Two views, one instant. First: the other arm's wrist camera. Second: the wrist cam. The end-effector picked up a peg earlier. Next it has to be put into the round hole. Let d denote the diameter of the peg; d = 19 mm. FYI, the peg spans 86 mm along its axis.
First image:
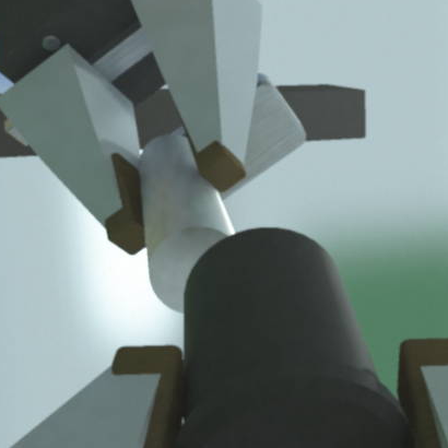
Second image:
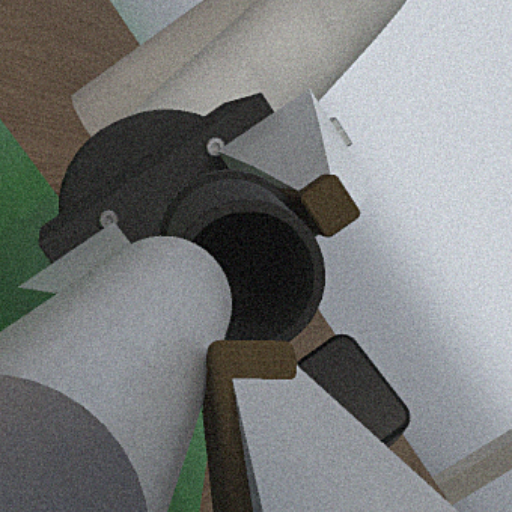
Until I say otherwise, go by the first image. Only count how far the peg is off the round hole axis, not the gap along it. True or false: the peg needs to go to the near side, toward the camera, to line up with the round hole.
True
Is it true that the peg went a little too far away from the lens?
Yes
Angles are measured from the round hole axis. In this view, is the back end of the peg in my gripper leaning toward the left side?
Yes
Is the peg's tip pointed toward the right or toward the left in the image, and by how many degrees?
Toward the right, 5°
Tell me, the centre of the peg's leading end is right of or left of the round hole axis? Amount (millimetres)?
left, 11.3 mm
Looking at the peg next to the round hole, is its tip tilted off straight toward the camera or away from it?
Its tip is tilted off toward the camera.
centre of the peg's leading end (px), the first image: (197, 271)
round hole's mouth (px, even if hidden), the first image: (264, 297)
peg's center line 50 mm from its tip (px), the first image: (180, 199)
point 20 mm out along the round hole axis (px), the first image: (254, 243)
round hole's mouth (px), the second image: (247, 277)
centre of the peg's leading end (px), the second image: (164, 303)
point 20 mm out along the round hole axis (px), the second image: (259, 302)
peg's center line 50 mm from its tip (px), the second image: (100, 387)
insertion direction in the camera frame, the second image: [-0.05, -0.11, 0.99]
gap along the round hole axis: 27.1 mm
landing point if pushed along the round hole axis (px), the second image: (162, 269)
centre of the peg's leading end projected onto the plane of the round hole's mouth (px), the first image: (200, 348)
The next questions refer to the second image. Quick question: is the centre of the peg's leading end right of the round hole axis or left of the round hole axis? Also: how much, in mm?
left, 14.1 mm
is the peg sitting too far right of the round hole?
no
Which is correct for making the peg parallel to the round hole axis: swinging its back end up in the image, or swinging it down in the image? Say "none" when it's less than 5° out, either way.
none
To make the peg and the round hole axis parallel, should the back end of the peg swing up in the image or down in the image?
down
